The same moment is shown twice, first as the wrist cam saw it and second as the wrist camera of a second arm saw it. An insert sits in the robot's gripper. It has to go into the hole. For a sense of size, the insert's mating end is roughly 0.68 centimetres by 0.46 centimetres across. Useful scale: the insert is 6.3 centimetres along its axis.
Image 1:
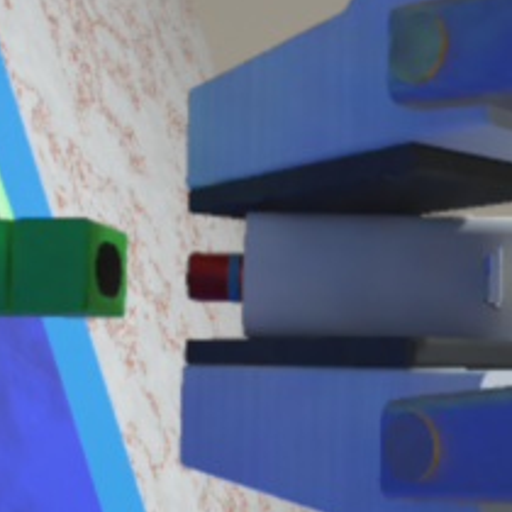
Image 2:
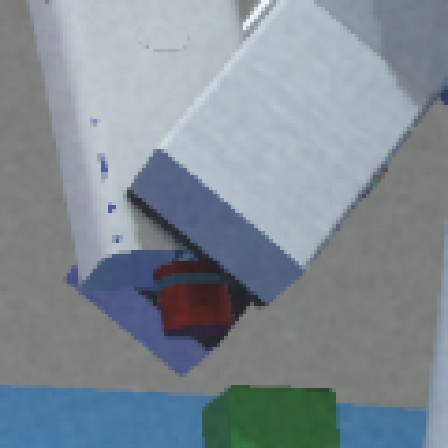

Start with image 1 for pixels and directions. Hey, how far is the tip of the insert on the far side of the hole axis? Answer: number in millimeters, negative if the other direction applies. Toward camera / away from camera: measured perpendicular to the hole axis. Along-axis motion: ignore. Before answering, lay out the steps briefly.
Image 1: tip at (191,276), hole at (109,270)
Image 2: tip at (199,331), hole at (267,396)
Let g be the gap along the axis, d the offset away from image 1's camera, and s the offset downward in image 1
s ≈ 0.6 mm
In image 1 it looks 7.7 mm out along the axis: 0.94 g + 0.34 d = 7.7
In image 2 it looks -5.8 mm across the axis (right is positive): -0.89 d - 0.46 s = -5.8
Solving: g = 5.9 mm, d = 6.2 mm
Answer: +6.2
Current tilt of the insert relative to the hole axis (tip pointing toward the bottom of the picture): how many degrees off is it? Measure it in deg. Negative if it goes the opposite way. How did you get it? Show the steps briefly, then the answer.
Tip at (191,276)
20 mm back along its center line: (406,282)
If it were straight, that would be at (405,277)
The difference has a component of 5.5 px toward the bottom of the picture
At about 11.0 px/mm, that's 5.5 / 11.0 = 0.5 mm
Its back end leans asin(0.5 / 20) = 1° that way, so its tip points toward the top of the picture
Answer: -1
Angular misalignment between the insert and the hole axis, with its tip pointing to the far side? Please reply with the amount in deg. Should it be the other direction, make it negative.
-6
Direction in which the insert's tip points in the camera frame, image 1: [-0.99, -0.03, 0.13]
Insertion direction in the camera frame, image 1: [-0.97, -0.01, 0.23]
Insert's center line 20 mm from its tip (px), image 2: (160,132)
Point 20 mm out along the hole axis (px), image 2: (249,193)
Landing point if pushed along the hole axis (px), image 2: (203,394)
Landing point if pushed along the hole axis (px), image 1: (131,276)
